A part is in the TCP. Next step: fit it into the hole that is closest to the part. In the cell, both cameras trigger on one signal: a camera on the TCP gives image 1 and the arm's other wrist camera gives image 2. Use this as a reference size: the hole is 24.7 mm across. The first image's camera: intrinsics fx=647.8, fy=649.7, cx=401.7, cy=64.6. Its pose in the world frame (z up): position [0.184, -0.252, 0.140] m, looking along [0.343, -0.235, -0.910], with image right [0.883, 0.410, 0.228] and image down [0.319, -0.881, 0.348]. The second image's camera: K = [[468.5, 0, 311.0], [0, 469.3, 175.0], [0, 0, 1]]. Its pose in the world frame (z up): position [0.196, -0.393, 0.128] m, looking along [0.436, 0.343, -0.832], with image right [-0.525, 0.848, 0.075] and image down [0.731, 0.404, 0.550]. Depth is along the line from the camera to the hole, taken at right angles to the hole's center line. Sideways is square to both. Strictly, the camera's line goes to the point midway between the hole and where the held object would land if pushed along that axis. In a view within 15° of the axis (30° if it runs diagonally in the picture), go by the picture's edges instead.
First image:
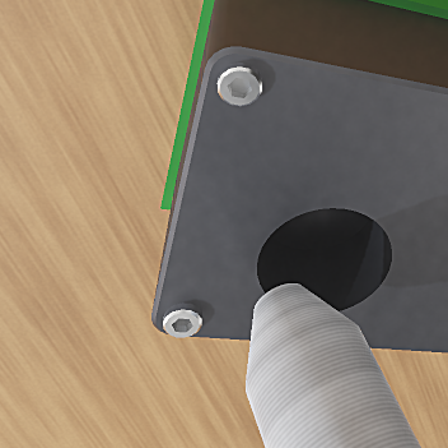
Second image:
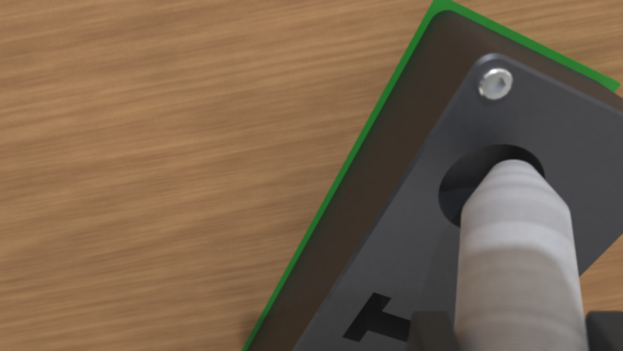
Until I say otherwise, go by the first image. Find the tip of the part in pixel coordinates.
(279, 301)
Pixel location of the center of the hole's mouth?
(325, 263)
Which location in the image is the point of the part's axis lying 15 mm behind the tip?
(313, 380)
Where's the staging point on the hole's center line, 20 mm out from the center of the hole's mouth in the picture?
(338, 352)
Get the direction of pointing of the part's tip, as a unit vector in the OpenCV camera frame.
[-0.48, -0.57, 0.67]
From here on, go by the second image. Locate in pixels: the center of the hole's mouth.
(491, 190)
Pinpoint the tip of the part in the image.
(512, 175)
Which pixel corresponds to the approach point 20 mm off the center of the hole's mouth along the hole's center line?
(523, 245)
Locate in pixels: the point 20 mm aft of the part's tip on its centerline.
(514, 252)
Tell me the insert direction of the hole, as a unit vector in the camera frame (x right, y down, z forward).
[0.00, -0.52, 0.85]
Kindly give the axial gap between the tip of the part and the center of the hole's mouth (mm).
7.1 mm
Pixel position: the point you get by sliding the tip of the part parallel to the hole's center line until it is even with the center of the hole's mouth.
(500, 158)
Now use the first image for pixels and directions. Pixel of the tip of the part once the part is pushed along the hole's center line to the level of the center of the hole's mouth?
(278, 272)
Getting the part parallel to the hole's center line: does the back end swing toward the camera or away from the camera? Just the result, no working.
toward
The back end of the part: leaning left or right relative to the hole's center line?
right
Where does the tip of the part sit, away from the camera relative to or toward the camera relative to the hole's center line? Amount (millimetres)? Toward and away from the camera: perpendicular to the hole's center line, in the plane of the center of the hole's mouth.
away, 0.3 mm
